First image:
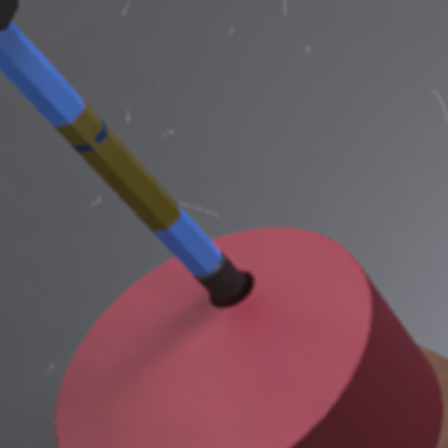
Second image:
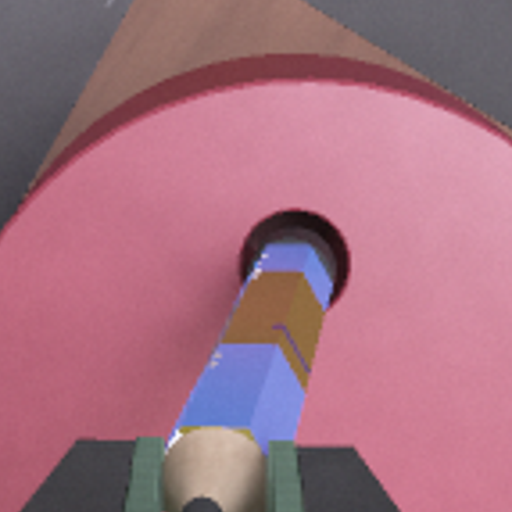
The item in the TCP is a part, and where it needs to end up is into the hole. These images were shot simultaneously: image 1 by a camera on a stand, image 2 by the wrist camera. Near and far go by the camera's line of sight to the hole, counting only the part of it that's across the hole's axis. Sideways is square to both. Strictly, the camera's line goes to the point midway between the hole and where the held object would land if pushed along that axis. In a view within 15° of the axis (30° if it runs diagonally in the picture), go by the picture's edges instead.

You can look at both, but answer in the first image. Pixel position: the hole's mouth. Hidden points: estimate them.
(231,289)

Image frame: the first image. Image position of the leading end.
(230,288)

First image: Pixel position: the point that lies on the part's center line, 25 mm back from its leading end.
(174,227)

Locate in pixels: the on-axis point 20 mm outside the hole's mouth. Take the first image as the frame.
(193,240)

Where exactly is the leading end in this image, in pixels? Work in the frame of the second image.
(294,267)

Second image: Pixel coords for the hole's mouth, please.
(294,265)

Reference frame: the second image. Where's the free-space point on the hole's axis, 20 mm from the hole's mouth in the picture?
(300,295)

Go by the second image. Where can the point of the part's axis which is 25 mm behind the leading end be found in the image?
(280,305)

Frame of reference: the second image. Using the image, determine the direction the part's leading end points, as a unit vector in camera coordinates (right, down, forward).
[0.04, -0.28, 0.96]

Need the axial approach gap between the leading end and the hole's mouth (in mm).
0

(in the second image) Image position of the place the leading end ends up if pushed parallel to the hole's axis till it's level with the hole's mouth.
(294,267)

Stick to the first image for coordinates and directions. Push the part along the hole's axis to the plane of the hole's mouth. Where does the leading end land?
(231,289)

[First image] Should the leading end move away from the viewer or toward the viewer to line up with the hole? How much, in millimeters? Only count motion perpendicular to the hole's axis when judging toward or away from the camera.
0 mm

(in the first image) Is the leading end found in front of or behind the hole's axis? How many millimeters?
0 mm

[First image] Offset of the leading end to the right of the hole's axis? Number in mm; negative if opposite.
0

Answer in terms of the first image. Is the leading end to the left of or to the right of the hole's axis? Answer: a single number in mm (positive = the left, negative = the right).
0

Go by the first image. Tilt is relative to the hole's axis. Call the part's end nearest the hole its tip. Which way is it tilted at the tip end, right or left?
right

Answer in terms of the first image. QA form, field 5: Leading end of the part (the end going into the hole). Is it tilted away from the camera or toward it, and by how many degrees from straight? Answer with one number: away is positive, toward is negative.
-4°

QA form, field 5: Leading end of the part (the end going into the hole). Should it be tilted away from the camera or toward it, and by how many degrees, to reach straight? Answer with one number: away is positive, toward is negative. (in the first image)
4°
